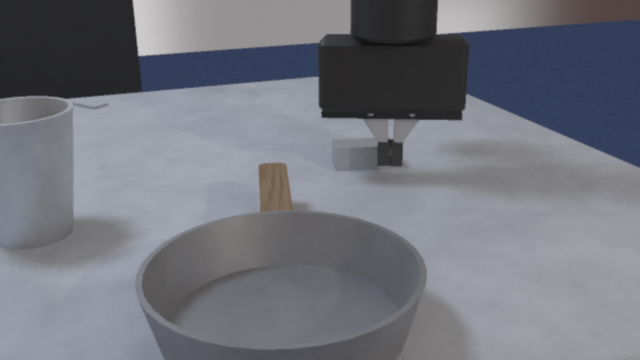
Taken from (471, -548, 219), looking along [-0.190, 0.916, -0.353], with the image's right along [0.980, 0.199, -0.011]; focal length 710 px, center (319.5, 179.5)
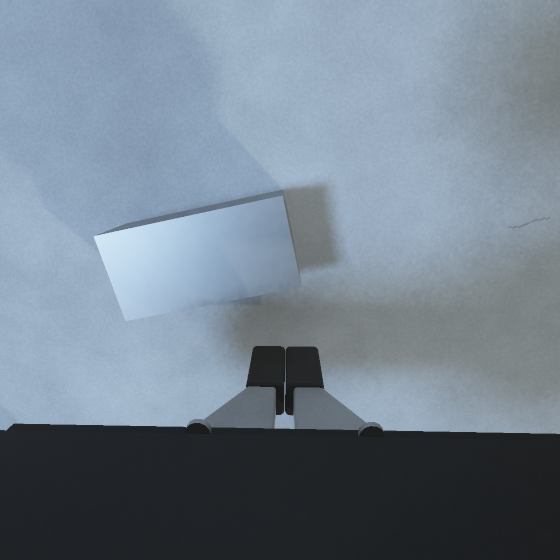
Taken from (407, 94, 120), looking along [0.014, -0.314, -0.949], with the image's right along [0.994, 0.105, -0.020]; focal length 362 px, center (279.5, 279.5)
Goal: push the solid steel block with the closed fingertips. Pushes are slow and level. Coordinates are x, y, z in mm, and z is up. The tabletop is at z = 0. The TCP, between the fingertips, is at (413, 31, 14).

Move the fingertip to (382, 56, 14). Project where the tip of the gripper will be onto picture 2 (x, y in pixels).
(194, 280)

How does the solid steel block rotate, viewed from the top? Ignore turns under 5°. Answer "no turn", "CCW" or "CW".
CW

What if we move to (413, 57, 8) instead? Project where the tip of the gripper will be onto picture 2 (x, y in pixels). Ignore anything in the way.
(293, 283)

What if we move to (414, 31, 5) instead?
(288, 346)

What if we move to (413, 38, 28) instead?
(287, 364)

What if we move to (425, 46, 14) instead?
(327, 324)
